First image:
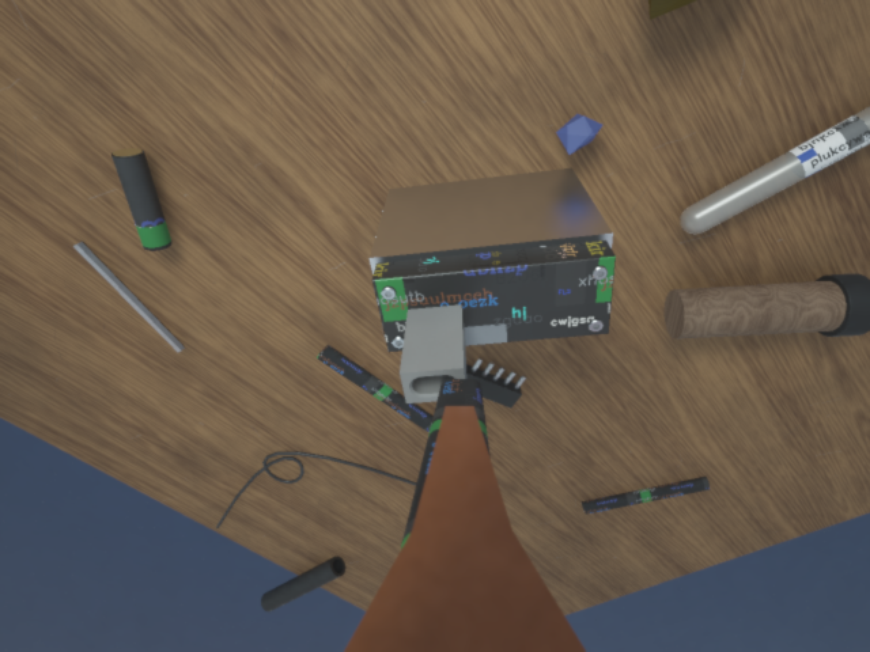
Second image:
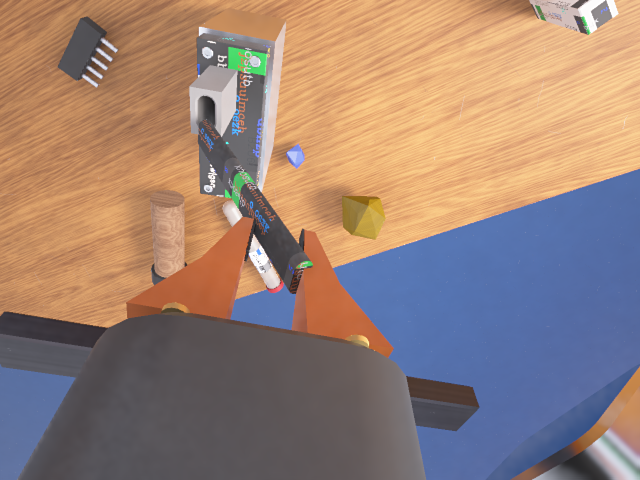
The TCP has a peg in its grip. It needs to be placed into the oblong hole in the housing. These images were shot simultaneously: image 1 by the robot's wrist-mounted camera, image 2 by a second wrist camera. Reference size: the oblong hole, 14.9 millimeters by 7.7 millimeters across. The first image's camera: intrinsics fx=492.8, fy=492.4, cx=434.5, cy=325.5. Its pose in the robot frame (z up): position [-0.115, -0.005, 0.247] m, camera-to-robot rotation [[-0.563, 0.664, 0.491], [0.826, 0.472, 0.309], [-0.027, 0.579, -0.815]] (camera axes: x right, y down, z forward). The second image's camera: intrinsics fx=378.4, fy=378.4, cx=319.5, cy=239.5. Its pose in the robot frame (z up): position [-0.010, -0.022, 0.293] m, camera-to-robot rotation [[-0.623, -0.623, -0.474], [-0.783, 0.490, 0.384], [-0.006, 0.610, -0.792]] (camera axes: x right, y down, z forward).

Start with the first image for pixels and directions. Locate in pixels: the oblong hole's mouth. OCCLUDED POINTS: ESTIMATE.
(434, 386)
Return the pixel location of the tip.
(460, 388)
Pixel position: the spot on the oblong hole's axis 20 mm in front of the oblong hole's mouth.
(432, 432)
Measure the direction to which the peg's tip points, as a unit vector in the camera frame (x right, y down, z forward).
[0.07, -0.10, 0.99]
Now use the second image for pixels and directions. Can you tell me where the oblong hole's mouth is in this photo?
(205, 113)
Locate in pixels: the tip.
(204, 133)
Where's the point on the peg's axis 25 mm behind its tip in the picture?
(222, 160)
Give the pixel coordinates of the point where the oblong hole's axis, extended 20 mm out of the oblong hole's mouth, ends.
(193, 130)
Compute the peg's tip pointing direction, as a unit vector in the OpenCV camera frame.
[-0.48, -0.61, 0.62]
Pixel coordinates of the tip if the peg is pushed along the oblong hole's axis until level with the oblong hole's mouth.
(205, 132)
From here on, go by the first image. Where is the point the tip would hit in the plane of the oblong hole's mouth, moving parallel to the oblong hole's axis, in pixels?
(460, 384)
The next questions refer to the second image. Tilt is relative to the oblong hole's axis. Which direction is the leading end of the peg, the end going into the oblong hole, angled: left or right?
left
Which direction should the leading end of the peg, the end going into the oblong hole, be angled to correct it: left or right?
right
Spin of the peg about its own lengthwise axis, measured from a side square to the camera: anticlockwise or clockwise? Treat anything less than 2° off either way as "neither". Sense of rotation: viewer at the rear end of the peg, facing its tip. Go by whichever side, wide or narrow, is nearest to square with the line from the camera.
clockwise
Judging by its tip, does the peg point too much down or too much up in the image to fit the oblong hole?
up
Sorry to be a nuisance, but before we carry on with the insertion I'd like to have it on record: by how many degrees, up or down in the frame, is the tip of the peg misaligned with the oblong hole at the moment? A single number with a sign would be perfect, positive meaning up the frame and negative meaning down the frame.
+6°
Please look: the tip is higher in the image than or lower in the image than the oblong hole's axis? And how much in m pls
0.0086 m lower
